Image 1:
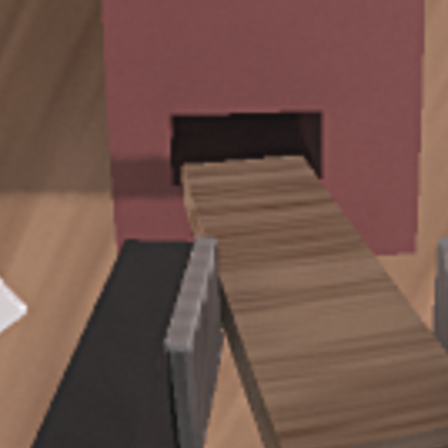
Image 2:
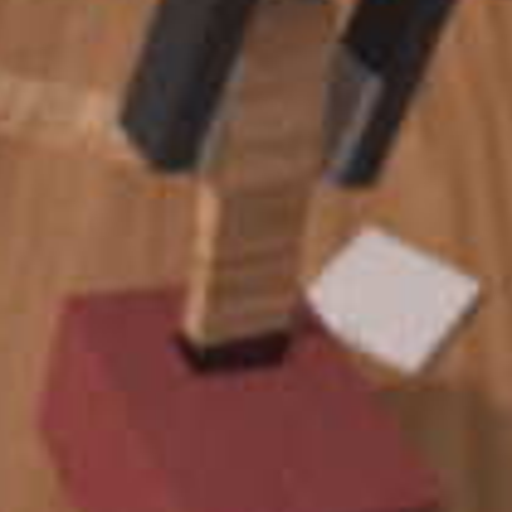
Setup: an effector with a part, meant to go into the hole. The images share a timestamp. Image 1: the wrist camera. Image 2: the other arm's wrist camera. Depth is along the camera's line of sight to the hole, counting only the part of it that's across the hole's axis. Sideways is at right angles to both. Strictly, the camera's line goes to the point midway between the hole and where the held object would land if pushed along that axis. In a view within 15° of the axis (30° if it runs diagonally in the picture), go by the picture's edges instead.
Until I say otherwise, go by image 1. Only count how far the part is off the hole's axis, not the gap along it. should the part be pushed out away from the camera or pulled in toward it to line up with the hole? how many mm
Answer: pulled in toward the camera, 3.2 mm

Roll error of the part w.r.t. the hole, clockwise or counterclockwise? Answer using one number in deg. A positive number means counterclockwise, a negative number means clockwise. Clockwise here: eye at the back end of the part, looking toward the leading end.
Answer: +1

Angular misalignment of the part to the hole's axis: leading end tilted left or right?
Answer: Left

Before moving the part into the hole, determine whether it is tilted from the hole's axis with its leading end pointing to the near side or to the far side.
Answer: Near side

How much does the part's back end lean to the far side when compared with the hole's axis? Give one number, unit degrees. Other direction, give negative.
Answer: +2
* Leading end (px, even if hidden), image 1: [241, 176]
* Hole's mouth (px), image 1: [246, 148]
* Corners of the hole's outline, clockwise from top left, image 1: [169, 115], [322, 110], [322, 179], [172, 185]
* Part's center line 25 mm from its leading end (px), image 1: [289, 271]
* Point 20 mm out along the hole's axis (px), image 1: [262, 212]
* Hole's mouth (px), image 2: [239, 350]
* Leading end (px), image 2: [235, 330]
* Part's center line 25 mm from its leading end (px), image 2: [256, 190]
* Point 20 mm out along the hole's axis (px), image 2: [271, 240]
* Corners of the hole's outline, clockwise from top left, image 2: [170, 336], [281, 324], [308, 364], [195, 377]
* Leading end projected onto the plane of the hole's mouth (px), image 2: [234, 334]
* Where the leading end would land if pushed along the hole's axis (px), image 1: [241, 174]
